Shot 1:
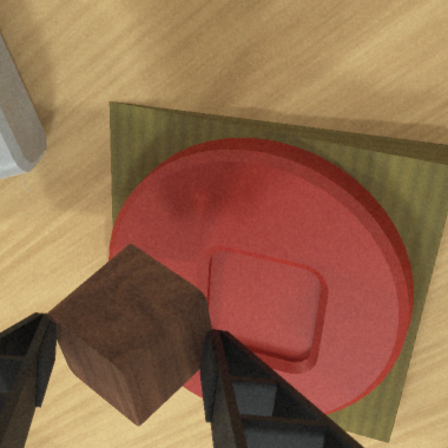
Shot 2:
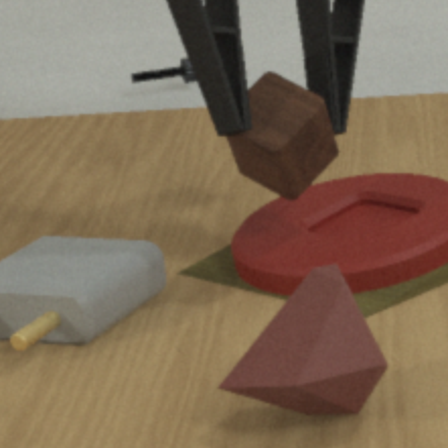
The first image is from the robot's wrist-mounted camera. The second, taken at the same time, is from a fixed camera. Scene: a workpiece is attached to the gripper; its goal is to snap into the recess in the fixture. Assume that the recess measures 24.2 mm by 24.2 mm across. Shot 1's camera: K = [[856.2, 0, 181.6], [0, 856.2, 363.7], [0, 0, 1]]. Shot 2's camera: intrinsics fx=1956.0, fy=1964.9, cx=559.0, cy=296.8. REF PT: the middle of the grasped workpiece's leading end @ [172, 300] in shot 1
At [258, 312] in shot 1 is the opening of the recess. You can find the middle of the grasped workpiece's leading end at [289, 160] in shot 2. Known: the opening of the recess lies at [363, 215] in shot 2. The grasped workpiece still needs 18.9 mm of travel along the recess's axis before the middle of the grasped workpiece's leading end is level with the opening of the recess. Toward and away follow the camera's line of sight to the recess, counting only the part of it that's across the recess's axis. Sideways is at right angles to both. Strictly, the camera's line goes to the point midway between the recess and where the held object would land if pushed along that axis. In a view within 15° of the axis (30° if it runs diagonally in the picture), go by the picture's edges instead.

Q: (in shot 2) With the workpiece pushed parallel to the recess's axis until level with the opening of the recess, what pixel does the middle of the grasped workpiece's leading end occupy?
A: [301, 225]
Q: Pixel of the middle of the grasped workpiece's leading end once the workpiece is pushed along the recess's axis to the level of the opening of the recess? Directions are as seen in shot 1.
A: [207, 252]
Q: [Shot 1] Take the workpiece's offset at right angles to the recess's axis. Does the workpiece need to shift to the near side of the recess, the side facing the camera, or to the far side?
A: far
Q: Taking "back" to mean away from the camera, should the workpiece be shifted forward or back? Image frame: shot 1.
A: back
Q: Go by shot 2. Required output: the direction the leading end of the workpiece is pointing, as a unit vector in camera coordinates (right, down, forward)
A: [0.10, 0.56, 0.82]
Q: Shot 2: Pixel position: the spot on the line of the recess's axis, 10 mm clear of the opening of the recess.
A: [356, 181]
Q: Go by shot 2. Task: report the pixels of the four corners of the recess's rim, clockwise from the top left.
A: [300, 225], [360, 192], [425, 204], [365, 239]
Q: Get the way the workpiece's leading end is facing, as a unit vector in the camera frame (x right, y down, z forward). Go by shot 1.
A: [0.69, -0.65, 0.32]
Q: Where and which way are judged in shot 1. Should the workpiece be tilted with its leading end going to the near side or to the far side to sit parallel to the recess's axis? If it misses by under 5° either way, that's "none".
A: far side
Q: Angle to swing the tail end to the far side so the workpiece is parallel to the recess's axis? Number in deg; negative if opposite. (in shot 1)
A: -27
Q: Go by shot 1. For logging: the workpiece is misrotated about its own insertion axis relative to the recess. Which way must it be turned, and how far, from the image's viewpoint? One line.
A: counterclockwise 2 degrees
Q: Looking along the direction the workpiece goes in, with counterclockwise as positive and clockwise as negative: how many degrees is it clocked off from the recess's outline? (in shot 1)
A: -2°
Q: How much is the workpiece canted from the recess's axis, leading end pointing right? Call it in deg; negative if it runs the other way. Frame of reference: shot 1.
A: +14
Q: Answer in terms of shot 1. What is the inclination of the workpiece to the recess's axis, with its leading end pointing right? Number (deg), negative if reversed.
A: +14
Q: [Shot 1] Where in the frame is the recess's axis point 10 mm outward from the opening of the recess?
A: [243, 338]
